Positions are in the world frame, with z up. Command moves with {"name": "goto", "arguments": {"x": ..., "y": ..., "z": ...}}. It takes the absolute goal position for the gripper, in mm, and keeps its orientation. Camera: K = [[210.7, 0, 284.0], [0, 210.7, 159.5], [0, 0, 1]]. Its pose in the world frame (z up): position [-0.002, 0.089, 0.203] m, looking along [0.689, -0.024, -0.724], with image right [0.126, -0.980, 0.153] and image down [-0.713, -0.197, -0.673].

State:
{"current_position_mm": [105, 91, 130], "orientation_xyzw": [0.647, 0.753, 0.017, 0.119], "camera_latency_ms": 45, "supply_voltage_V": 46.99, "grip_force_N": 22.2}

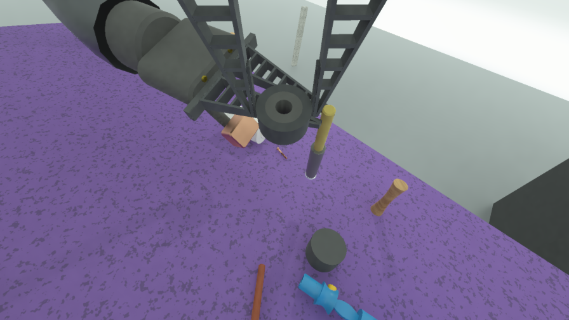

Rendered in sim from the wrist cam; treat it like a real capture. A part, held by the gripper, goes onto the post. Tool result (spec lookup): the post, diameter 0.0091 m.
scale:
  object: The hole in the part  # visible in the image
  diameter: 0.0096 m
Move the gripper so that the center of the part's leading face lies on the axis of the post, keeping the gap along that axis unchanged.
{"name": "goto", "arguments": {"x": 120, "y": 63, "z": 140}}

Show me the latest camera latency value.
45 ms
